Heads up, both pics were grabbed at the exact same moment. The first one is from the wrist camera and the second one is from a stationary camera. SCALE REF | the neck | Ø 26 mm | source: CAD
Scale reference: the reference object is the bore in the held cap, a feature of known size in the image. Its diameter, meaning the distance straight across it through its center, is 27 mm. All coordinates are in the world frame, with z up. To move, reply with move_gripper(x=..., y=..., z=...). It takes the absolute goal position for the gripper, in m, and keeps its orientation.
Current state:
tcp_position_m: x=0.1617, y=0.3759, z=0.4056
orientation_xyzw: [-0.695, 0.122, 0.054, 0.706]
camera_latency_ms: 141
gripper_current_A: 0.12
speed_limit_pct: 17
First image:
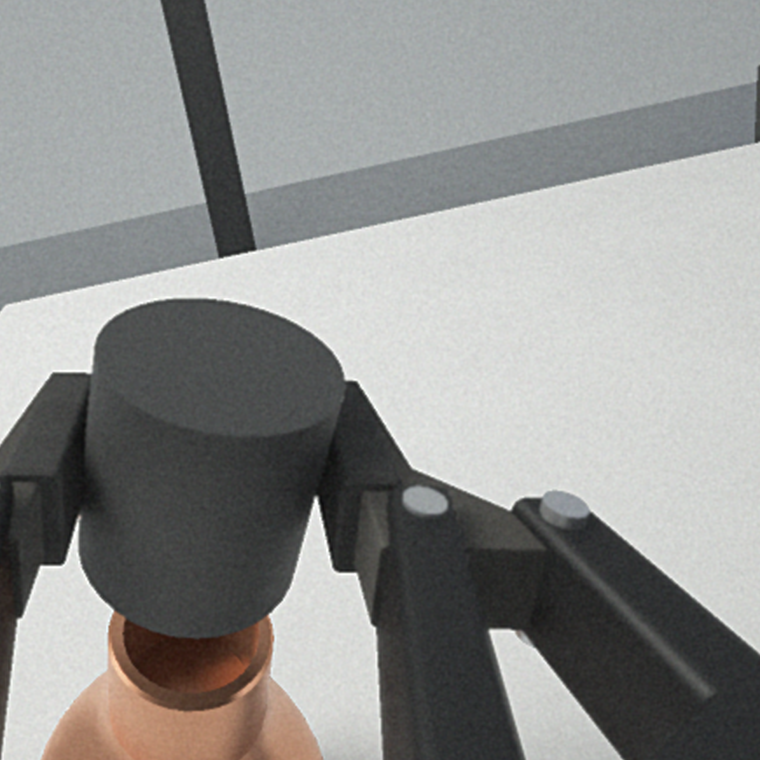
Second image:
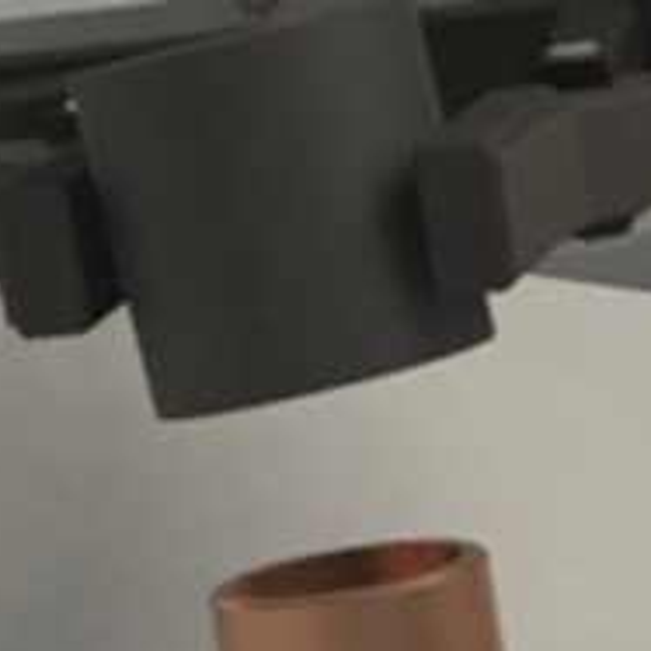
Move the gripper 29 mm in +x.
move_gripper(x=0.1907, y=0.3759, z=0.4056)
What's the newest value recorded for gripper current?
0.12 A
